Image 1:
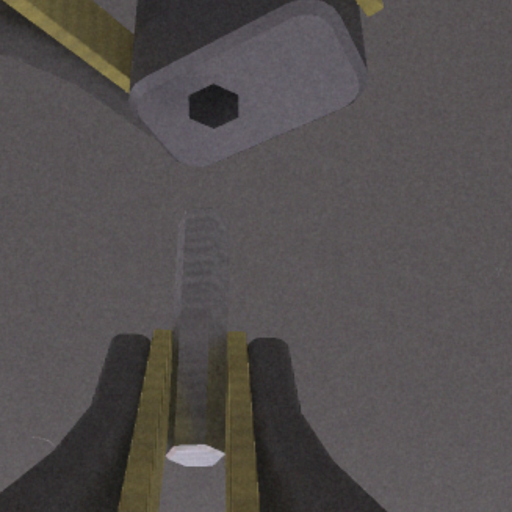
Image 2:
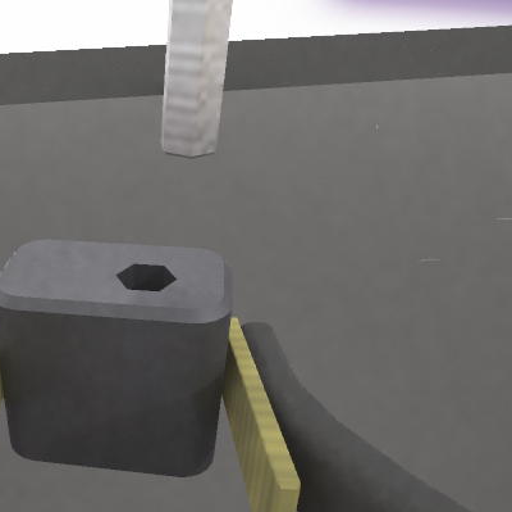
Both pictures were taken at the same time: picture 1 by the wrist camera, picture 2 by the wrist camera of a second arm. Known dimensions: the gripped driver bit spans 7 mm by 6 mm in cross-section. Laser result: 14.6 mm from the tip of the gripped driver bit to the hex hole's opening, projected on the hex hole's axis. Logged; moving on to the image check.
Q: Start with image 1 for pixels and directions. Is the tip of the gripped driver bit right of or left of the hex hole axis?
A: left

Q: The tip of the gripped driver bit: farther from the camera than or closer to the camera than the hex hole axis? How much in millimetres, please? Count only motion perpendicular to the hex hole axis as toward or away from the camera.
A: farther, 5.9 mm

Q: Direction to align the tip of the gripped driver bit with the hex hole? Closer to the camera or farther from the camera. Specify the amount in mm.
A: closer, 5.9 mm

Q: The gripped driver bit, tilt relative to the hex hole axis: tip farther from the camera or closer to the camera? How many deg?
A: closer, 1.0°

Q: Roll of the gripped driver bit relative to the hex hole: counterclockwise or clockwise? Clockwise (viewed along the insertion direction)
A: clockwise

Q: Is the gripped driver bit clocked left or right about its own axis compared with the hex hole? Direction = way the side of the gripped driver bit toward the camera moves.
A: right

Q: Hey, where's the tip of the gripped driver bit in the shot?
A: (203, 221)

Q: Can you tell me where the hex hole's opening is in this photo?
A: (213, 106)

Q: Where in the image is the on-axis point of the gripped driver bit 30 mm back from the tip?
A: (196, 430)

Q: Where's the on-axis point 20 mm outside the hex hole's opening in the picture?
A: (212, 224)

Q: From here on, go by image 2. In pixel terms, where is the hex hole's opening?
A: (146, 277)

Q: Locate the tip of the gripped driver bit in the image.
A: (187, 150)

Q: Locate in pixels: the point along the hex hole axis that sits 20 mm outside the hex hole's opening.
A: (150, 112)

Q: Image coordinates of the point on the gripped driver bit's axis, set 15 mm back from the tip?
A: (200, 4)

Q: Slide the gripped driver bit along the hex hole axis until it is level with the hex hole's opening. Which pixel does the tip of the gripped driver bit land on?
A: (180, 262)

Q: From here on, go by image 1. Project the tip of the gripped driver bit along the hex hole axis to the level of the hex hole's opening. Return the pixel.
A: (205, 139)

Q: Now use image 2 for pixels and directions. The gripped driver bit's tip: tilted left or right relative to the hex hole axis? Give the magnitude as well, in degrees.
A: left, 1.3°
